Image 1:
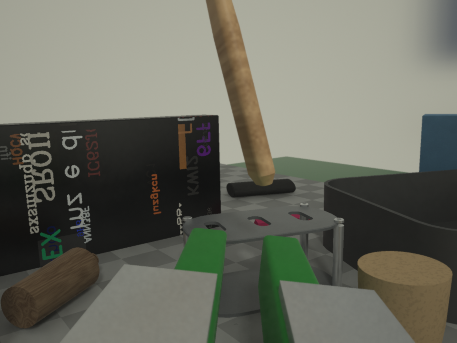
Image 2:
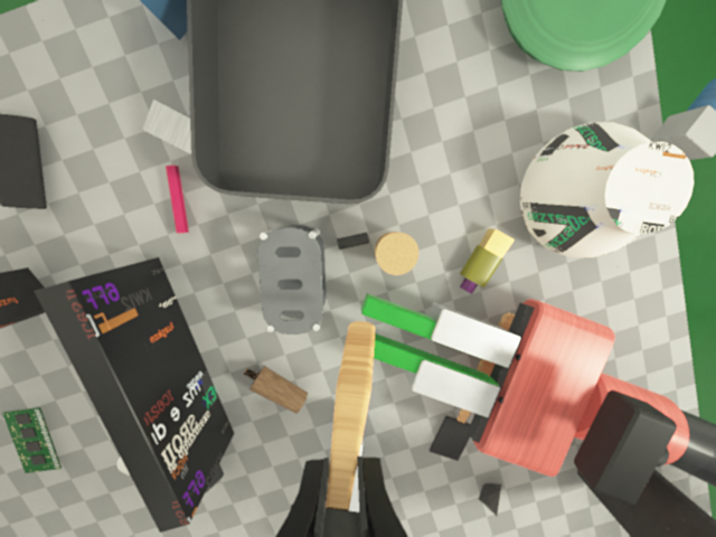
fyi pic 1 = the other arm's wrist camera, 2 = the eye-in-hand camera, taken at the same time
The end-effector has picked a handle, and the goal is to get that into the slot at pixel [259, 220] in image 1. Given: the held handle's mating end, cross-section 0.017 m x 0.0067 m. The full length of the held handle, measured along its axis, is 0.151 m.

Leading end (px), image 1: (263, 183)
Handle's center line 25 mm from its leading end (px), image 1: (247, 117)
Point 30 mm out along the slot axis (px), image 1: (258, 162)
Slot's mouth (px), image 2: (290, 284)
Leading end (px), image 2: (362, 324)
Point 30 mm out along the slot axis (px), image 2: (281, 295)
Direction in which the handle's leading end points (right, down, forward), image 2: [0.09, -0.38, 0.92]
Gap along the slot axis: 30.3 mm
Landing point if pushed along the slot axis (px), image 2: (360, 309)
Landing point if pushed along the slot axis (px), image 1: (264, 261)
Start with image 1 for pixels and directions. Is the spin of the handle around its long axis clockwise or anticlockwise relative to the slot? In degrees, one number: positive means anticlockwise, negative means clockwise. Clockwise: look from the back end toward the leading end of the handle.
-3.9
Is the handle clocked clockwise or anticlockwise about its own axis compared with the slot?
Clockwise
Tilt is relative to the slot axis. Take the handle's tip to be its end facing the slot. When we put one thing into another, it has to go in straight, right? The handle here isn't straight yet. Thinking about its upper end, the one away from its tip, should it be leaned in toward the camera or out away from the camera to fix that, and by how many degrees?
In toward the camera, 1.8 degrees.
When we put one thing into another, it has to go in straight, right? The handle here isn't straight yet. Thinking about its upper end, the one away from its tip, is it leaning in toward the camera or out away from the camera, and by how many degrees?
Out away from the camera, 1.8 degrees.
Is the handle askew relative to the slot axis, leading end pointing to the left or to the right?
Right
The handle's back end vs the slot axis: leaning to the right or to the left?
Left
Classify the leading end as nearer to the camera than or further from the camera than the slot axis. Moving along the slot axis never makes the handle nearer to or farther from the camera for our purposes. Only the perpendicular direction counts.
Nearer
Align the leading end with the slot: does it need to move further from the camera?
Yes
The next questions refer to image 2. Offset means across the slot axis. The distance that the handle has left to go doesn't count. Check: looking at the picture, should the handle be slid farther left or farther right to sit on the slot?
Farther left
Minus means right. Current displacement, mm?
-54.4 mm
